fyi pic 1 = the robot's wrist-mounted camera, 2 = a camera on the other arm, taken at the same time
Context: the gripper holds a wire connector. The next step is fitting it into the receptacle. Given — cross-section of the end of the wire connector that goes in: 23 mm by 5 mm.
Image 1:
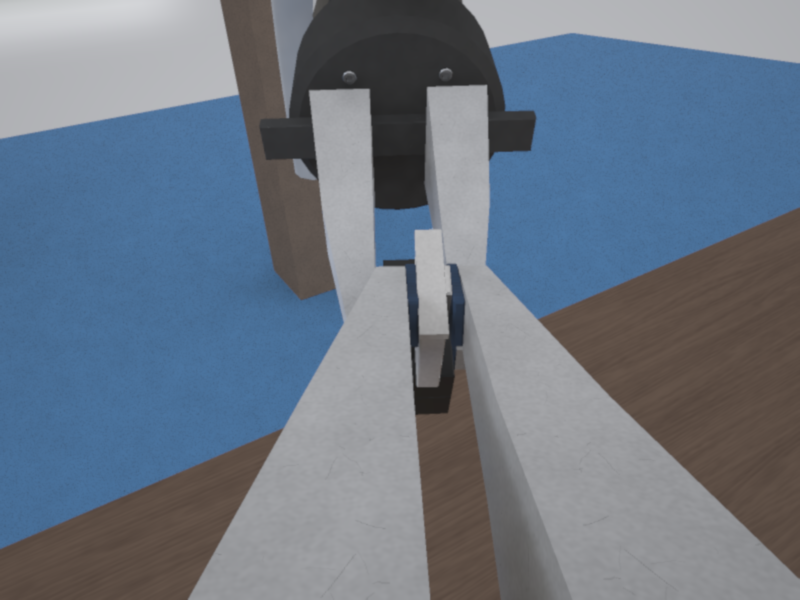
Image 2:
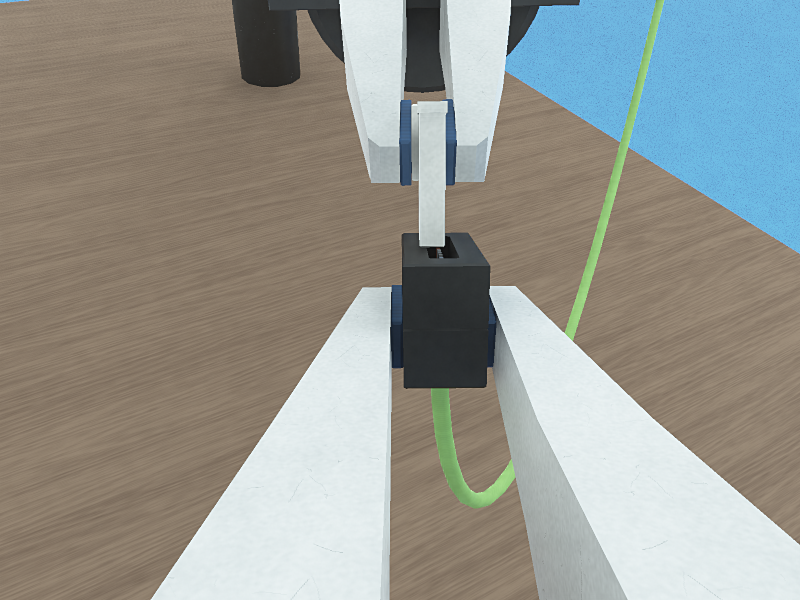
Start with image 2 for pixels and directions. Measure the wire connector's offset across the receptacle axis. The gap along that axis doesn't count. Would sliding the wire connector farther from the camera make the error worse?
Yes
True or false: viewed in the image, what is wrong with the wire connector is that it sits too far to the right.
False
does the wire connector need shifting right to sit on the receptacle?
yes
